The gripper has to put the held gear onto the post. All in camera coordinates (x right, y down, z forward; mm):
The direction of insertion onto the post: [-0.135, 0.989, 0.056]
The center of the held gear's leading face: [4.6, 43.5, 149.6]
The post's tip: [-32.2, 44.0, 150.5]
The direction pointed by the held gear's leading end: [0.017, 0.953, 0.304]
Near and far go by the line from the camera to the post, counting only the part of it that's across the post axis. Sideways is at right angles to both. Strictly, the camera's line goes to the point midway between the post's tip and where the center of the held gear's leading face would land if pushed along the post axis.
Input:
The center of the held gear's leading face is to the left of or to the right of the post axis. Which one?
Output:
right
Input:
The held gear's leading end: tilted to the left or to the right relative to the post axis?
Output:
right
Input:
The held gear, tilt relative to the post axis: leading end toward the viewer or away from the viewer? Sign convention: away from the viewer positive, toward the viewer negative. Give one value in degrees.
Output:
14
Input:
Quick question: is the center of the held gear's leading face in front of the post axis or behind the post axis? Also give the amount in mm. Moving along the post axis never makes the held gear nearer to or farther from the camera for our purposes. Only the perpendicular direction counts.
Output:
in front, 3 mm
